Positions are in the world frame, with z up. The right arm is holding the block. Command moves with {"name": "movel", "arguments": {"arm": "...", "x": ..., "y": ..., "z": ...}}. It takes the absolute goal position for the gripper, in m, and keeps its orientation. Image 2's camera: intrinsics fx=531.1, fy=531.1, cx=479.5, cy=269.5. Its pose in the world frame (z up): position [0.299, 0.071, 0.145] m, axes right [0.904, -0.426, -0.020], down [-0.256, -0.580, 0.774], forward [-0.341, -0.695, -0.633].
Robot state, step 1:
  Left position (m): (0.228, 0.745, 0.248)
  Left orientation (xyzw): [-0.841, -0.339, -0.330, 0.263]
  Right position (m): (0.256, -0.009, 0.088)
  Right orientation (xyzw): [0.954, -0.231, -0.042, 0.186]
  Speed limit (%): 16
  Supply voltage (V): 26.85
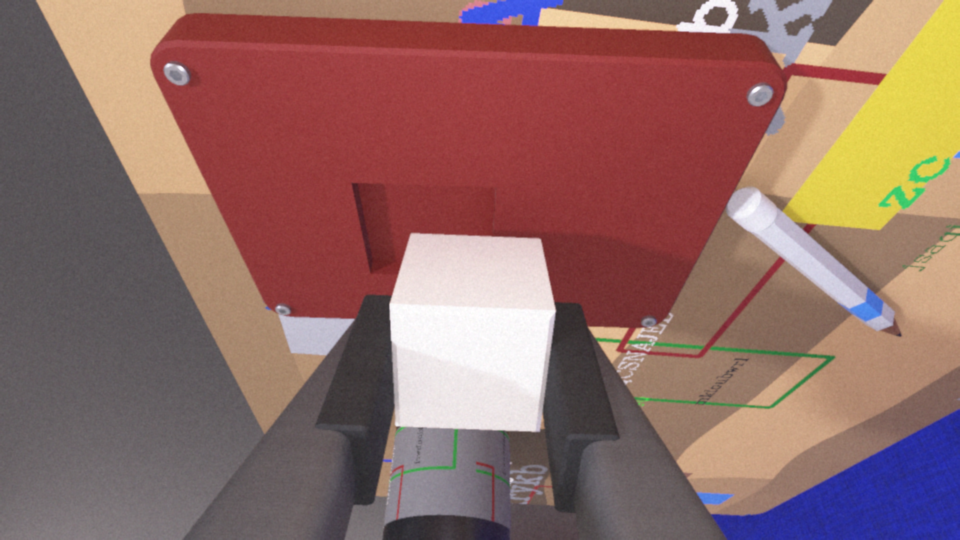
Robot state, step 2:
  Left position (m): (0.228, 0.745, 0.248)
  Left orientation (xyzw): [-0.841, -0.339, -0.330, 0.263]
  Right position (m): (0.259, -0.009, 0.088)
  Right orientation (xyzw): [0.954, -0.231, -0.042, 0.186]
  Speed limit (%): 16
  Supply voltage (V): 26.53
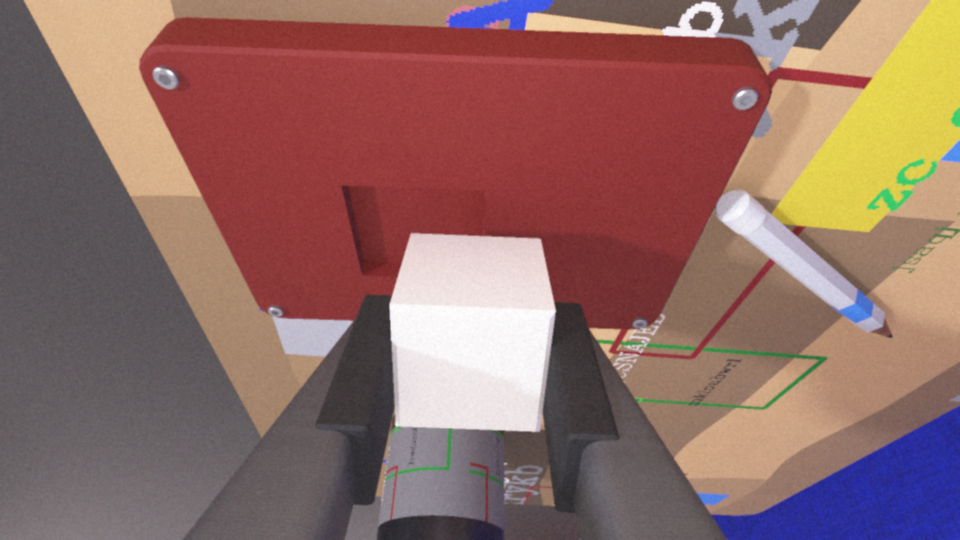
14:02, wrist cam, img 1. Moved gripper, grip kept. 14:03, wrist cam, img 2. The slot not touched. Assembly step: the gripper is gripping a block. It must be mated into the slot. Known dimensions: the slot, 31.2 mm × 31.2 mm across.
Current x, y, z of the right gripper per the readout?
(0.259, -0.009, 0.088)
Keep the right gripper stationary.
{"name": "movel", "arguments": {"arm": "right", "x": 0.259, "y": -0.009, "z": 0.088}}
